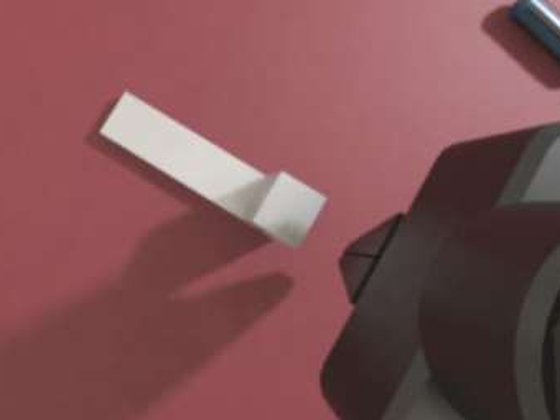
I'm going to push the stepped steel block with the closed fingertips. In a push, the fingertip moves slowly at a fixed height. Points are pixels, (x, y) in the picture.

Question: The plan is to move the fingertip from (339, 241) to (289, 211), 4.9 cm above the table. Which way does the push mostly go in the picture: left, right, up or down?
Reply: left

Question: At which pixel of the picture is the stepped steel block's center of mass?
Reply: (238, 186)

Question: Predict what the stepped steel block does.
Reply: It slides along with almost no turn.
